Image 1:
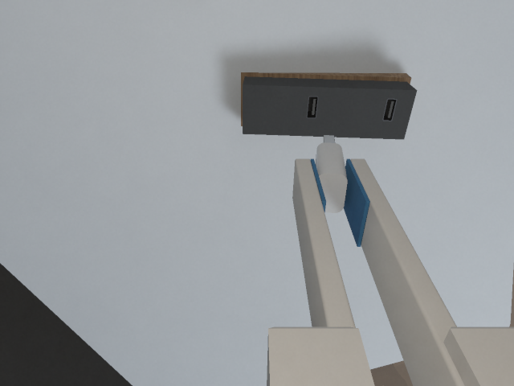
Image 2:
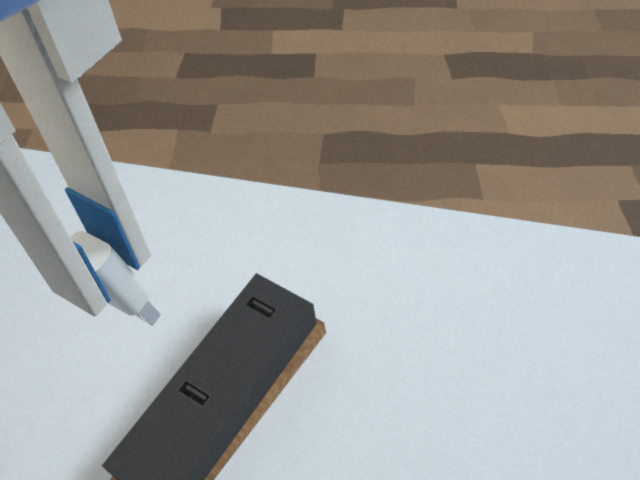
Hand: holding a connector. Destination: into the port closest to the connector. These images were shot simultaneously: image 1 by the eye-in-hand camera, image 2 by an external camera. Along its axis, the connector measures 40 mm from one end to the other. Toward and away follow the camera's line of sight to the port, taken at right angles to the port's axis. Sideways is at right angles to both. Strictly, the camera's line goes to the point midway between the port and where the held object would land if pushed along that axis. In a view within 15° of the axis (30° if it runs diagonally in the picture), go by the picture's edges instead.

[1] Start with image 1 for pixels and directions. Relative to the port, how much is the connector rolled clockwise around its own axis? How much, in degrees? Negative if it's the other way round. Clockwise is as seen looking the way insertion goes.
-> -1.3

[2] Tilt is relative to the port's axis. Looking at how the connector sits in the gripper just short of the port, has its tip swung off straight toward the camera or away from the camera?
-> Its tip has swung 5.6° away from the camera.

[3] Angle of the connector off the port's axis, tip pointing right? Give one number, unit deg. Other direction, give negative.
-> 4.8

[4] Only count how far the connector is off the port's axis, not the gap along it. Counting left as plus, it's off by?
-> -1.2 mm

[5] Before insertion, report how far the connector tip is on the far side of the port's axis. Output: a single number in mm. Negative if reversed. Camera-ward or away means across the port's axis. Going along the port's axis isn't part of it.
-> -3.0

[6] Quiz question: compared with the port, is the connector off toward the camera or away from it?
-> Toward it
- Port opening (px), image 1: (312, 107)
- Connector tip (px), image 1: (327, 148)
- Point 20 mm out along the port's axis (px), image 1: (316, 120)
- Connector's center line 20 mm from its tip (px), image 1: (328, 168)
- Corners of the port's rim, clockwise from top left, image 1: (309, 96), (317, 97), (315, 117), (307, 117)
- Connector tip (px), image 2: (143, 312)
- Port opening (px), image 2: (194, 393)
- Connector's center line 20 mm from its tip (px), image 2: (116, 284)
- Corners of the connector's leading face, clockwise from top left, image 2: (133, 299), (161, 314), (153, 326), (125, 310)
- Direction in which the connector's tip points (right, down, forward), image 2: [0.19, 0.51, 0.84]
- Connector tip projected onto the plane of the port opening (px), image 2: (187, 389)
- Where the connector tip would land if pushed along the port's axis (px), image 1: (312, 101)

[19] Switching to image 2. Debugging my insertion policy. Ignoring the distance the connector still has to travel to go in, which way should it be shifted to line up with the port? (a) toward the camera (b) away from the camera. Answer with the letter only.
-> a

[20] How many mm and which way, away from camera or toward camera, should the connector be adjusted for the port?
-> 2.9 mm toward the camera.
